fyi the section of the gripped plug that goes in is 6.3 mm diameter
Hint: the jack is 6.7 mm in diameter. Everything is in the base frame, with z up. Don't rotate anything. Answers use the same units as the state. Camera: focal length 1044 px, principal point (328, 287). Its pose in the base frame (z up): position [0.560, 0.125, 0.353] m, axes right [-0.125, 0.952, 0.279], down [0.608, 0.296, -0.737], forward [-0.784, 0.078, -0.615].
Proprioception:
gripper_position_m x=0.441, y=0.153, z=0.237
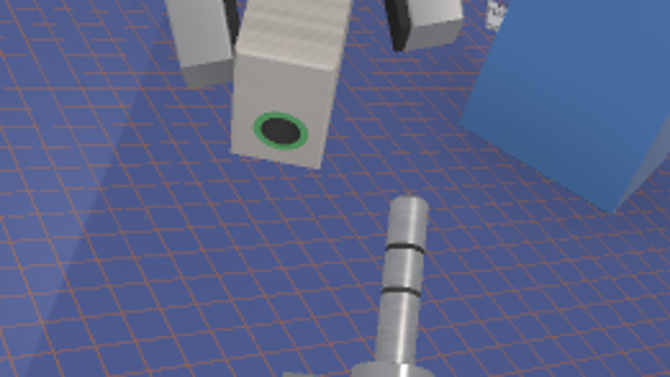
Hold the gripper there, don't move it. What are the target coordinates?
x=0.441, y=0.153, z=0.237

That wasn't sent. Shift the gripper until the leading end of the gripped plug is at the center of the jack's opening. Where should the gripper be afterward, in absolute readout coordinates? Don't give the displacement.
x=0.438, y=0.129, z=0.240
